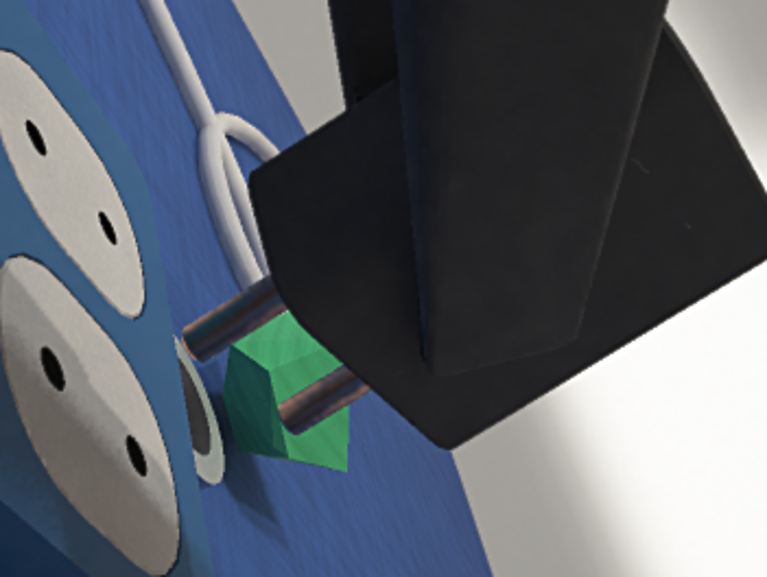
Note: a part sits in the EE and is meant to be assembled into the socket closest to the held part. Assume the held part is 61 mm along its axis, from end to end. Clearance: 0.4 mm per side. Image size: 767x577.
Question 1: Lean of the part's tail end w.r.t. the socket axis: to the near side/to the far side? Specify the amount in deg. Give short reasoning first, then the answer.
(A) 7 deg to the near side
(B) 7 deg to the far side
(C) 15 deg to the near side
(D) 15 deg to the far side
If it were straight, the part would be seen about 77° from end-on
It's seen about 70° from end-on
Its tail end leans 77 - 70 = 7° to the near side, so its tip points to the far side
Answer: A

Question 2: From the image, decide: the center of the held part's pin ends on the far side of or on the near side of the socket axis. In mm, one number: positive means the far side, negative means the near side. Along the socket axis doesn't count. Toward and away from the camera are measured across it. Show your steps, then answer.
Tip at x=240, y=386, socket at x=96, y=414
Gap along the axis ≈ 14.9 mm
Pushed straight in, it lands at x=122, y=439
Its miss has a component of 14.4 px to the far side
Scale that way ≈ 3.0 px/mm
Offset = 14.4 / 3.0 = 4.8 mm
Answer: 4.8

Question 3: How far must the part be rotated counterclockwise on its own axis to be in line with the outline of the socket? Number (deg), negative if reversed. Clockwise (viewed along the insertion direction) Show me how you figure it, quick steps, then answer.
Across its tip, its midline runs from x=237, y=372 to x=243, y=400
Matched to the socket, that would run from x=237, y=372 to x=243, y=400
So it's rolled about 0°
Answer: 0

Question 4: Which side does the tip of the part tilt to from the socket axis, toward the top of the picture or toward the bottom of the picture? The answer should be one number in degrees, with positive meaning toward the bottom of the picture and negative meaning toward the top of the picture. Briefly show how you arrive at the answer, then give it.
Tip at x=240, y=386
50 mm back along its center line: x=613, y=153
If it were straight, that would be at x=639, y=206
The difference has a component of 58.6 px toward the top of the picture
At about 8.99 px/mm, that's 58.6 / 8.99 = 6.5 mm
Its tail end leans asin(6.5 / 50) = 7° that way, so its tip points toward the bottom of the picture
Answer: 7
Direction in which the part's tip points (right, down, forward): [-0.84, 0.53, 0.12]
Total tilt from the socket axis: 11 deg
